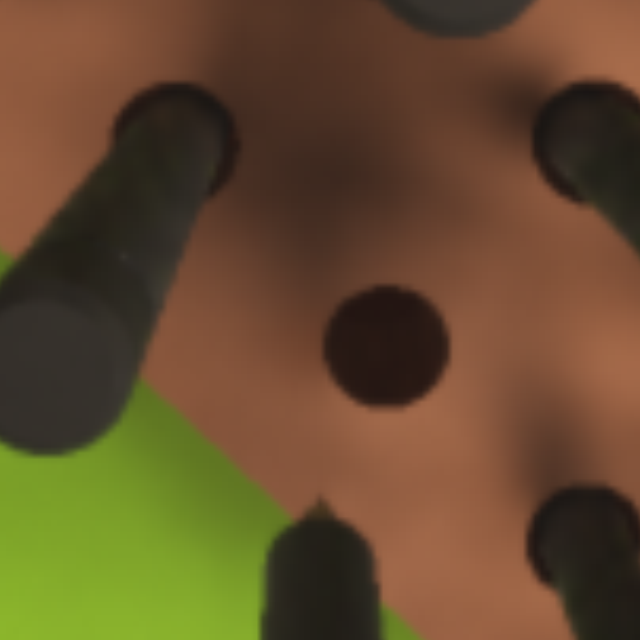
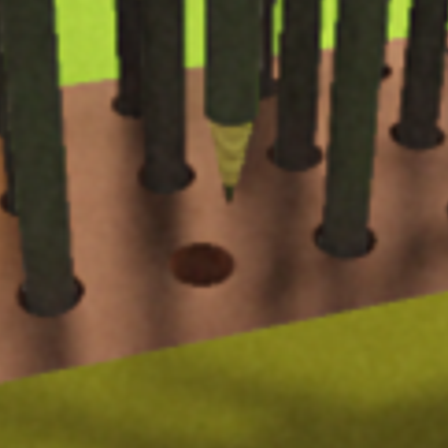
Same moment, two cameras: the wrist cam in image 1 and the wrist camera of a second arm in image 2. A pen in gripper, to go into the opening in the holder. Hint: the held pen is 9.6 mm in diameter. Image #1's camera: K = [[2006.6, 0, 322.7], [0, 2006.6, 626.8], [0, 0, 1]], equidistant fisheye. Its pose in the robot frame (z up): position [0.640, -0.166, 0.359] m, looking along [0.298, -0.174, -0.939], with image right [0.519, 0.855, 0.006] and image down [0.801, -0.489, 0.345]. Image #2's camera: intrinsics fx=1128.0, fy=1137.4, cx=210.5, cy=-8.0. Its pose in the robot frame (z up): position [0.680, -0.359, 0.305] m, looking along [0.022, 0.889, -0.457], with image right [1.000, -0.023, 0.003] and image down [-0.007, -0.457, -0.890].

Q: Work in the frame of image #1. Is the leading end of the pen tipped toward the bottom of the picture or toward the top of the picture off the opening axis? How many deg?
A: 0°

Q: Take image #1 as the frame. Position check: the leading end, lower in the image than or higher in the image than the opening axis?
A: Lower

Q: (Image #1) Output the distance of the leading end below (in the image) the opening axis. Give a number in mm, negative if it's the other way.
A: 9.8

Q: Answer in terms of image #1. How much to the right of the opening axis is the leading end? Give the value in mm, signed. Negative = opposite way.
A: -7.2

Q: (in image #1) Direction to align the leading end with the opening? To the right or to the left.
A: Right
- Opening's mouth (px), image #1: (386, 347)
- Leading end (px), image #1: (319, 503)
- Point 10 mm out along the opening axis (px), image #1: (390, 369)
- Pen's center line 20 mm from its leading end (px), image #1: (320, 572)
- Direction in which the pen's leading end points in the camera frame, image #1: [-0.01, -0.35, 0.94]
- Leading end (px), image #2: (228, 202)
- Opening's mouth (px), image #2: (202, 264)
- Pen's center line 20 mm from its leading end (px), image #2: (230, 109)
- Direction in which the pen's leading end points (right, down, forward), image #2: [-0.01, 0.89, 0.46]
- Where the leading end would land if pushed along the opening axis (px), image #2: (227, 303)
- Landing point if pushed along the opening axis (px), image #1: (318, 438)
